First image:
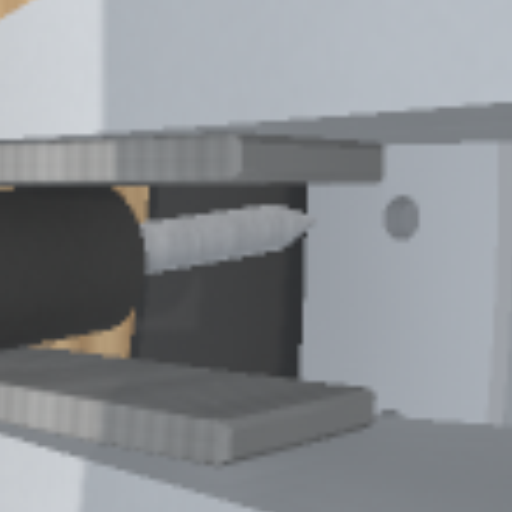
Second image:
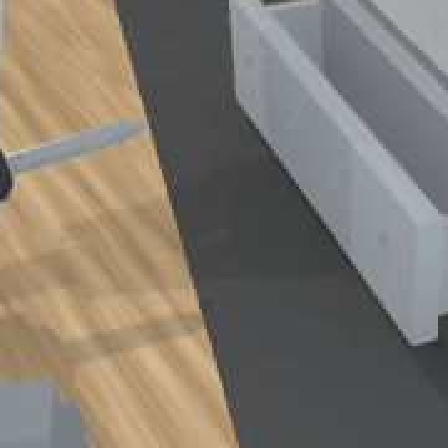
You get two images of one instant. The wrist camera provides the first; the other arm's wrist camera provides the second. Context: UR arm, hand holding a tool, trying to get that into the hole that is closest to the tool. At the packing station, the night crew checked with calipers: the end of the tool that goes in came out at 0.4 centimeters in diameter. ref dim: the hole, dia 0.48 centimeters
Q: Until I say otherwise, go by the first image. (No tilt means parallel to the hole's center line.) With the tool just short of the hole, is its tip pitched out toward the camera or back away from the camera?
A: Out toward the camera
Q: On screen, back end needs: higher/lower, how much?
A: Higher, 5.1°
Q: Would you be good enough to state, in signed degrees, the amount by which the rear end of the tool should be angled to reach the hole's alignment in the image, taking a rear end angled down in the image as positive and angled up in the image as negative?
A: -5.1°
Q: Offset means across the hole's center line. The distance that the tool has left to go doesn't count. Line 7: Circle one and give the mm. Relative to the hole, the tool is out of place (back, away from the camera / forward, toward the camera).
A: Forward, toward the camera, 5.4 mm
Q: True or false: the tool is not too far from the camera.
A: True
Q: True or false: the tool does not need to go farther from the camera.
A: False
